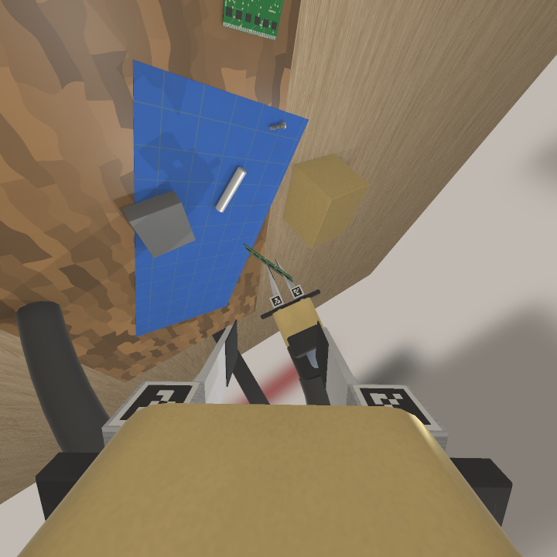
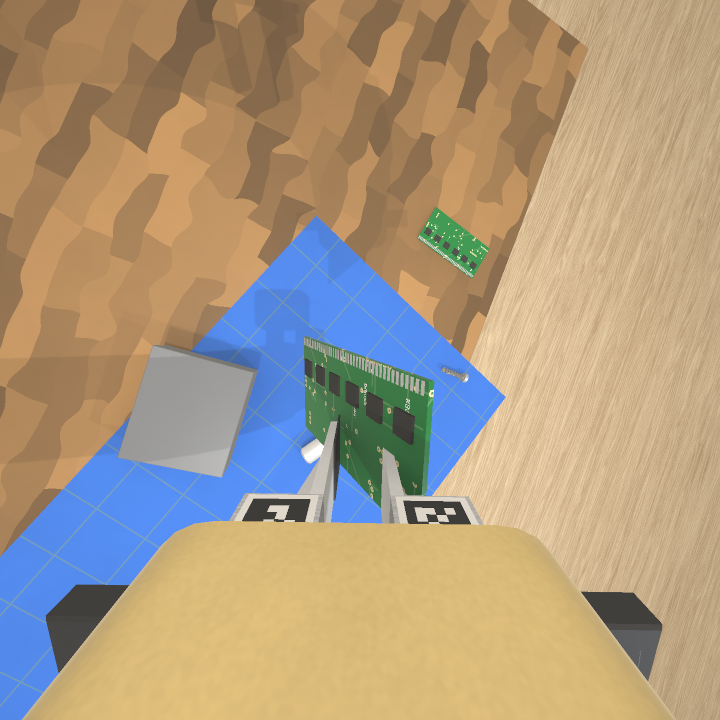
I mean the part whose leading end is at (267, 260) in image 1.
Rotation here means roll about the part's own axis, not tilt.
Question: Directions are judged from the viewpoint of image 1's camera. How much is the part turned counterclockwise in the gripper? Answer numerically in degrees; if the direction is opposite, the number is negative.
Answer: 30
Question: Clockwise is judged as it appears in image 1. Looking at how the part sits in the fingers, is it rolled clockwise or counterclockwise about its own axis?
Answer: Counterclockwise
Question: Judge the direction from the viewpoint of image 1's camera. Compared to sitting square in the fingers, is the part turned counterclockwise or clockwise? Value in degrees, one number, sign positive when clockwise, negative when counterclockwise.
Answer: -30
